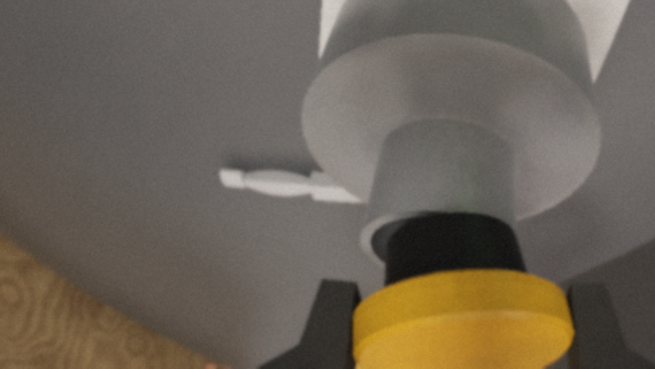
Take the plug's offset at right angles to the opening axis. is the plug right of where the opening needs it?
yes
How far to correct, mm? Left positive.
2.8 mm
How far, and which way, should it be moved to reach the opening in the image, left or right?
2.8 mm left
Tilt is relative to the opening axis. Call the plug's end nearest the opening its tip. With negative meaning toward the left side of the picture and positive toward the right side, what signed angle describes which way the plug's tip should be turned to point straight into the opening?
+10°
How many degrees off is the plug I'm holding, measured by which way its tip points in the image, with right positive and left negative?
-10°
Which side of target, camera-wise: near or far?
Near.
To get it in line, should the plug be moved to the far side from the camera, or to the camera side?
To the far side from the camera, 6.9 mm.
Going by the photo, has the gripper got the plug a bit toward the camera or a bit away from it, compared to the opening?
A bit toward the camera, 6.9 mm.
